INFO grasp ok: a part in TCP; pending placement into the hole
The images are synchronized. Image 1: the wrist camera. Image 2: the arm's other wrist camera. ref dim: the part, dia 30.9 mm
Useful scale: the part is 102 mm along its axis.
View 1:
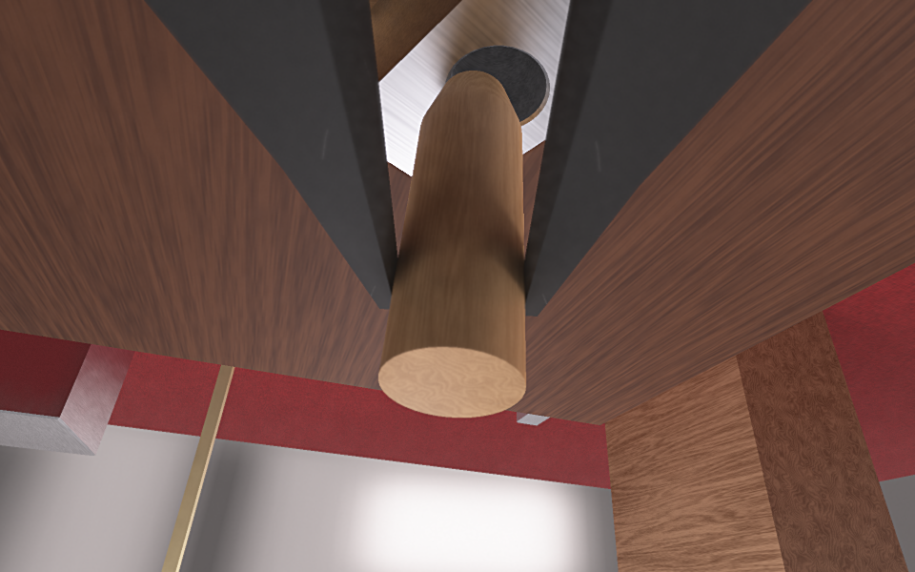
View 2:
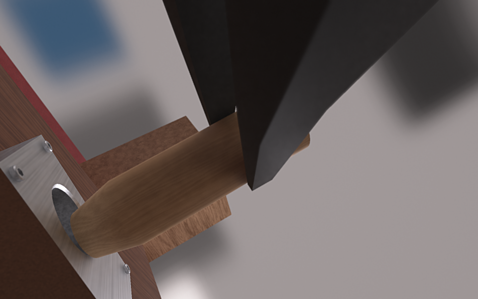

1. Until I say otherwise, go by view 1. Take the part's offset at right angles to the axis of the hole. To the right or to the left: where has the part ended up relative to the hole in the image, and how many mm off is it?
To the left, 7.5 mm

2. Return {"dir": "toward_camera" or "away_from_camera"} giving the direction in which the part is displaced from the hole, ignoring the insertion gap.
{"dir": "away_from_camera"}

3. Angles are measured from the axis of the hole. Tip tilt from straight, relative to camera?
7° away from the camera.

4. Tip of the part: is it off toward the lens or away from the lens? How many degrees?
Away from the lens, 7°
